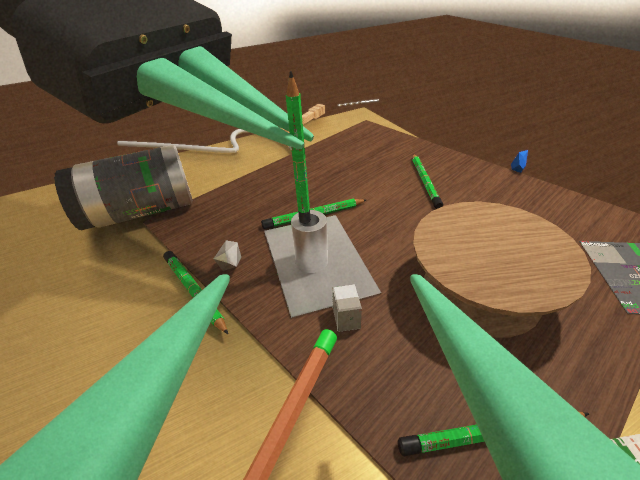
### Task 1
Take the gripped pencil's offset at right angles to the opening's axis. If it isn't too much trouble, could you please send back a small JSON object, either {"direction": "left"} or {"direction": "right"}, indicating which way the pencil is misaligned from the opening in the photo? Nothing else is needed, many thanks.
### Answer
{"direction": "left"}
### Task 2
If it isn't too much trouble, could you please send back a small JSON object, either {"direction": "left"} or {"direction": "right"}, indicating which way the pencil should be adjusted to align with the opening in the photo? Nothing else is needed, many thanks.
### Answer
{"direction": "right"}
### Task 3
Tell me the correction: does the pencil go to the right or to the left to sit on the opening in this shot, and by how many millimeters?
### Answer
To the right, 2.8 millimeters
